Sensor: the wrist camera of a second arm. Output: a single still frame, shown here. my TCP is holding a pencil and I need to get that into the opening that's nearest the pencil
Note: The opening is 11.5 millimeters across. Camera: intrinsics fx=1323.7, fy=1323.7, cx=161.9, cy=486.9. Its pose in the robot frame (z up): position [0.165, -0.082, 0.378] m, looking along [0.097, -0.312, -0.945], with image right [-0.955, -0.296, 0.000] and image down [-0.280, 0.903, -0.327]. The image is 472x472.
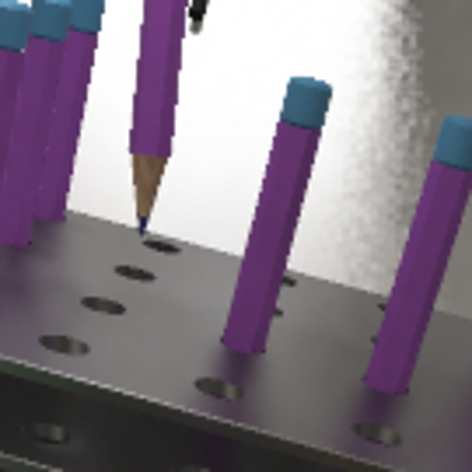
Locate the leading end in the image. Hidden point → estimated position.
(141, 235)
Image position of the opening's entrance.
(103, 305)
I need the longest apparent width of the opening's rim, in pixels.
48 px
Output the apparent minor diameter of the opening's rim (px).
14 px
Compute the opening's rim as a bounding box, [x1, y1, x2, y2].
[80, 297, 126, 314]
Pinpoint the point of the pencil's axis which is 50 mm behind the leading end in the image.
(164, 8)
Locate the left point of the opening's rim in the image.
(79, 300)
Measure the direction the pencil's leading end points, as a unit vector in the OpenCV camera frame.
[-0.11, 0.96, 0.26]
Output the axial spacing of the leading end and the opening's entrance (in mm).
19.8 mm
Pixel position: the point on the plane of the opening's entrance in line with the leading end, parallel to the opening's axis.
(123, 316)
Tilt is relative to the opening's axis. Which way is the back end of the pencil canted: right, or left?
It's canted left.
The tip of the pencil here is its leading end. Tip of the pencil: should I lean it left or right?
Left.
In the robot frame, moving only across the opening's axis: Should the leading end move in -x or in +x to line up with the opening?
+x
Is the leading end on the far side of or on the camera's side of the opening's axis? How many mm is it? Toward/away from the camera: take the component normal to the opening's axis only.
Can't tell exactly from this view: probably between 8.0 mm to the camera's side and 5.0 mm to the far side. I'd look again from closer, or from another side.
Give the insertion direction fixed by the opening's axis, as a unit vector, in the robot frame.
[0.00, 0.74, -0.67]
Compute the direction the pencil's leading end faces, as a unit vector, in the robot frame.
[-0.14, 0.82, -0.56]
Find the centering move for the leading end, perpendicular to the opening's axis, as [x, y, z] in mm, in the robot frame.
[6.0, -2.4, -2.6]
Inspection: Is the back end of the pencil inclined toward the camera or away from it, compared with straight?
The back end is inclined 9.3° away from the camera.
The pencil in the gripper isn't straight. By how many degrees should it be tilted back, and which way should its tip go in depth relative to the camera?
9.3°, tip away from the camera
